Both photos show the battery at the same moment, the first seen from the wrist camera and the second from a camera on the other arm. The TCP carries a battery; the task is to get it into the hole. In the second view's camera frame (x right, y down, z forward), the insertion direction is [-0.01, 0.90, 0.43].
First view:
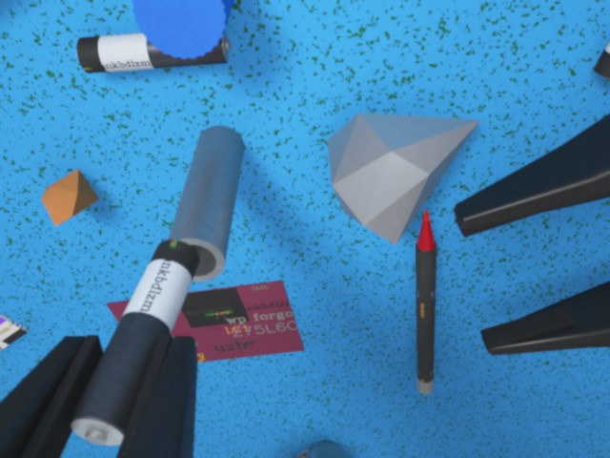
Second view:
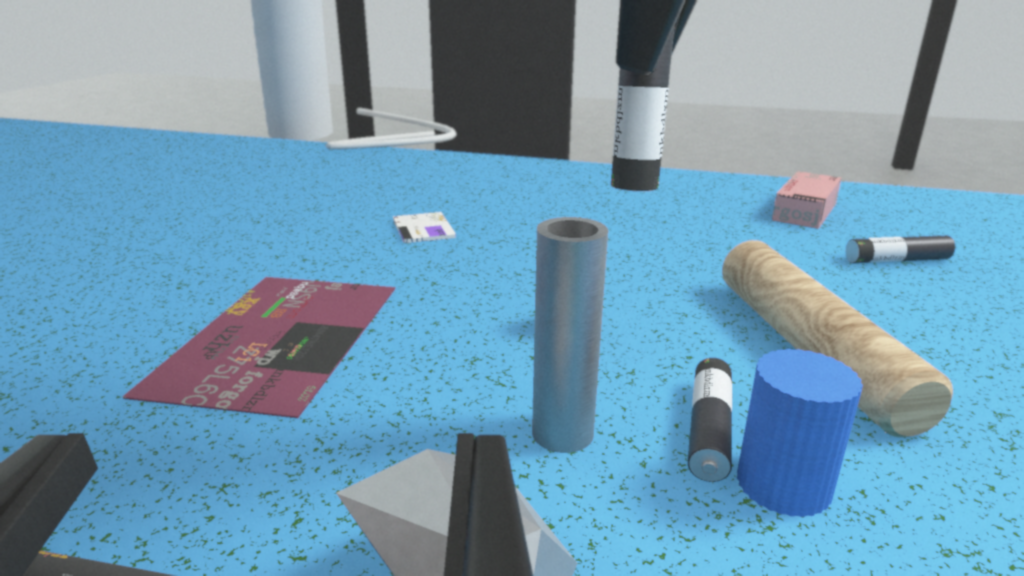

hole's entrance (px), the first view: (194, 260)
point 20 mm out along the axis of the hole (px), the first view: (180, 319)
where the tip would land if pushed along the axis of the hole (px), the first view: (187, 222)
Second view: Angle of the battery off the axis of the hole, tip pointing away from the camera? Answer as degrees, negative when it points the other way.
-7.9
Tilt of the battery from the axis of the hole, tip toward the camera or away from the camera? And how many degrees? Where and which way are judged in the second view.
toward, 7.9°
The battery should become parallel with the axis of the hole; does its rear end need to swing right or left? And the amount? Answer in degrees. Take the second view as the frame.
left, 0.5°
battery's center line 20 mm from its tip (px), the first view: (148, 321)
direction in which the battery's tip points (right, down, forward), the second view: [-0.03, 0.95, 0.30]
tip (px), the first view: (178, 254)
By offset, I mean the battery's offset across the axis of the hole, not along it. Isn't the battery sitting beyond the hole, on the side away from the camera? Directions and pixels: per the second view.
No
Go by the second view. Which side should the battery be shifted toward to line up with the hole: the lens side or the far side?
the far side
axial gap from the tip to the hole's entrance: 11.5 mm
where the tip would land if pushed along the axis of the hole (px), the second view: (630, 236)
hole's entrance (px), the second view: (572, 228)
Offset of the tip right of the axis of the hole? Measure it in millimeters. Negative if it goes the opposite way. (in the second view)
13.3
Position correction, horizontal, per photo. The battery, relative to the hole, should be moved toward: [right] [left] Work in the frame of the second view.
Left
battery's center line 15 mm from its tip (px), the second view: (640, 118)
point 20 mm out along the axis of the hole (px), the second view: (576, 143)
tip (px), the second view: (634, 187)
